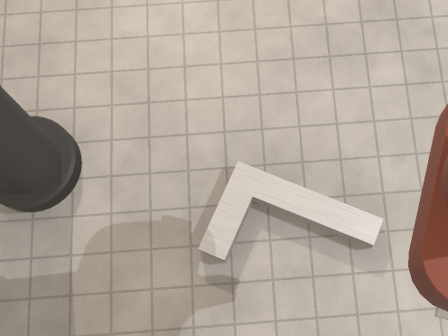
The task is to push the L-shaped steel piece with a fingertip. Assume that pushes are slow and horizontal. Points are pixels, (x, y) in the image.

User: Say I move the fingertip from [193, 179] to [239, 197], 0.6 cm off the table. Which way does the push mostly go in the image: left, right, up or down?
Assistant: right

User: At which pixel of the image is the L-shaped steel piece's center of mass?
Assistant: [280, 210]

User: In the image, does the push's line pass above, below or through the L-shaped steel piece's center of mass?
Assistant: Through it

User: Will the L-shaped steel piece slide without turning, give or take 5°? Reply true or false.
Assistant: true
